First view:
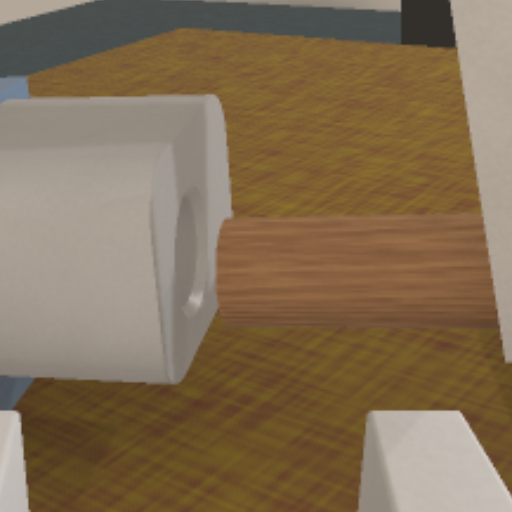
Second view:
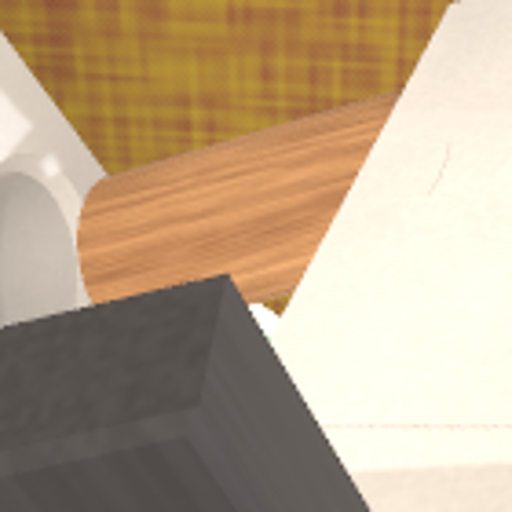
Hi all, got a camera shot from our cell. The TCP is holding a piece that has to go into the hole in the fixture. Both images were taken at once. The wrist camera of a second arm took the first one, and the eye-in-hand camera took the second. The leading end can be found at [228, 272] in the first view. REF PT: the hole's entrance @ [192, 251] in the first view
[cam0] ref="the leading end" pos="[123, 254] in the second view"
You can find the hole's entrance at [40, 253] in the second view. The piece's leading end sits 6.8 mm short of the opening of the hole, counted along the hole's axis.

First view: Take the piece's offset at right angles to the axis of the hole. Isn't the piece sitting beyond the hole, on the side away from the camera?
No

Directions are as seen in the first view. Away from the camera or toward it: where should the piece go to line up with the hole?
Away from it

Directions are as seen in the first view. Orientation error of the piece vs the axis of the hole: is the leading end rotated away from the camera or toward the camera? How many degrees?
Away, 0.7°

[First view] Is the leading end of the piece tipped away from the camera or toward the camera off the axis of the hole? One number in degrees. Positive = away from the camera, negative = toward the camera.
0.7
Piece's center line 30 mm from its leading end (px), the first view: [427, 271]
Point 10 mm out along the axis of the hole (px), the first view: [253, 252]
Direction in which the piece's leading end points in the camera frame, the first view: [-0.96, 0.01, 0.26]
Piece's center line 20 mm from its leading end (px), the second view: [293, 206]
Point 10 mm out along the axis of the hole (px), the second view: [125, 226]
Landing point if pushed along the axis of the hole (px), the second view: [67, 272]
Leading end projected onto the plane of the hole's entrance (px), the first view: [185, 271]
